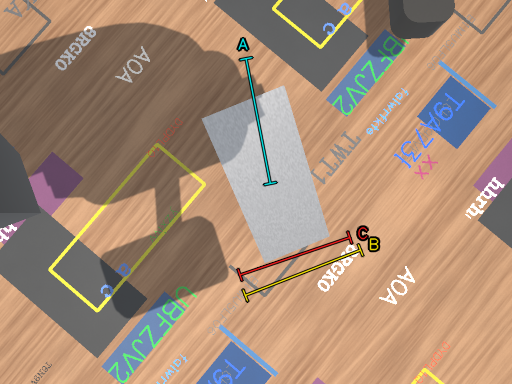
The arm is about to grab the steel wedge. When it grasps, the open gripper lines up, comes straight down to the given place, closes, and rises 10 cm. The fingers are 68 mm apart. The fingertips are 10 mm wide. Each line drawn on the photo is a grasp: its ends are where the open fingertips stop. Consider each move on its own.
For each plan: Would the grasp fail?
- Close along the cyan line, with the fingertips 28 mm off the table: Yes
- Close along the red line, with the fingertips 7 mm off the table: Yes
